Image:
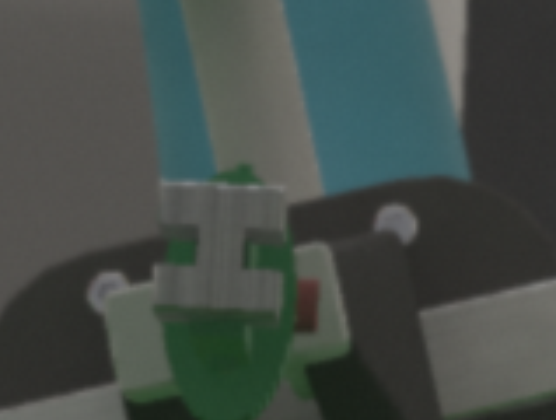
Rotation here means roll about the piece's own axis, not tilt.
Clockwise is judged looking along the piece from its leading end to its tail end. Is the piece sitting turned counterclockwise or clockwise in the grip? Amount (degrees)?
16° clockwise
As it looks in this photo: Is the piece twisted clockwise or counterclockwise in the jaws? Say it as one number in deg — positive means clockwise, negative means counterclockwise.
16
